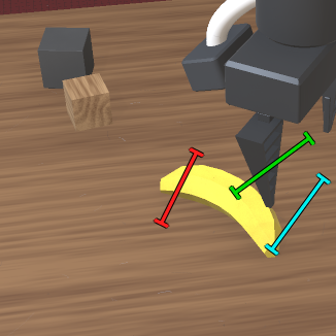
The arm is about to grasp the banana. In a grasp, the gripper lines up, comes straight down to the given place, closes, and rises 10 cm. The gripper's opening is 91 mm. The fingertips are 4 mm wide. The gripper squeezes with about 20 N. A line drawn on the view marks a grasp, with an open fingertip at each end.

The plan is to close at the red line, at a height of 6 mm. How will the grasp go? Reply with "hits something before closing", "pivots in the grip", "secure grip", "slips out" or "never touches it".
secure grip
